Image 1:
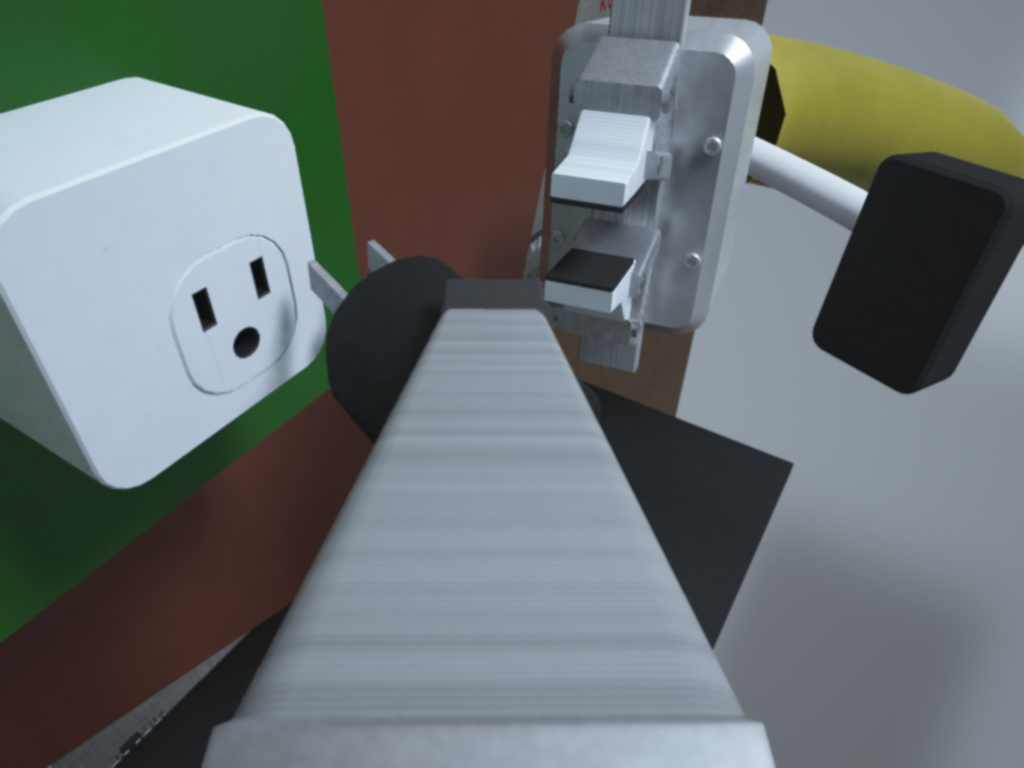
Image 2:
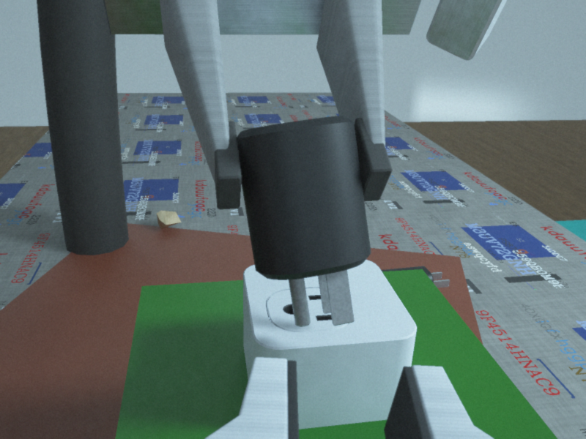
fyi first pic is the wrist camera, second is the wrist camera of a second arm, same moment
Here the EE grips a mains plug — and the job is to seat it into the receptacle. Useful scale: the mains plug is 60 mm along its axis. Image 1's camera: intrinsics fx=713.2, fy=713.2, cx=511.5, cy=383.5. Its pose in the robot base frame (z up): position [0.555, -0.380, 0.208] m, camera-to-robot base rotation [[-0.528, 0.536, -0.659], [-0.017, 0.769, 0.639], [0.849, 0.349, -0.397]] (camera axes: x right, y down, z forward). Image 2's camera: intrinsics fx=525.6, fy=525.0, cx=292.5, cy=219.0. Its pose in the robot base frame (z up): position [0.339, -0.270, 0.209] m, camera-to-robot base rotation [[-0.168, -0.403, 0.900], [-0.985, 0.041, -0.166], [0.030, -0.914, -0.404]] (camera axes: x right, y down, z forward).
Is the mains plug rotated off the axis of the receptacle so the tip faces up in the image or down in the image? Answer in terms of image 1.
Up
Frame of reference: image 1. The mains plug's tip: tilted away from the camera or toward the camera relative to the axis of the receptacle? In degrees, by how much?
8° away
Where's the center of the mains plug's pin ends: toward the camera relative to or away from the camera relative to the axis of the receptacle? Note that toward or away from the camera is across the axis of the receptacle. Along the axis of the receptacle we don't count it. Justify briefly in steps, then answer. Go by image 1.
Image 1: tip at [343, 284], receptacle at [239, 317]
Image 2: tip at [322, 321], receptacle at [309, 308]
Let g be the gap along the axis, d the offset away from image 1's camera, and s the offset downward in image 1
s ≈ -13.4 mm
In image 1 it looks 14.6 mm out along the axis: 0.71 g + 0.7 d + 0.05 s = 14.6
In image 2 it looks -3.7 mm out along the axis: 0.84 g - 0.47 d + 0.29 s = -3.7
Solving: g = 7.9 mm, d = 13.8 mm
So: Away
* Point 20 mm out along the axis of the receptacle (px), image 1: [320, 352]
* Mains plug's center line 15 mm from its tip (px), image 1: [384, 326]
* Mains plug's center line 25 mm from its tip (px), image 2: [310, 240]
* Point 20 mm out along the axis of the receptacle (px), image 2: [311, 256]
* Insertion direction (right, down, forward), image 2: [-0.03, 0.91, 0.40]
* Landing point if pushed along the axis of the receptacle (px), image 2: [320, 342]
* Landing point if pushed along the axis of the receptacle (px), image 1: [313, 272]
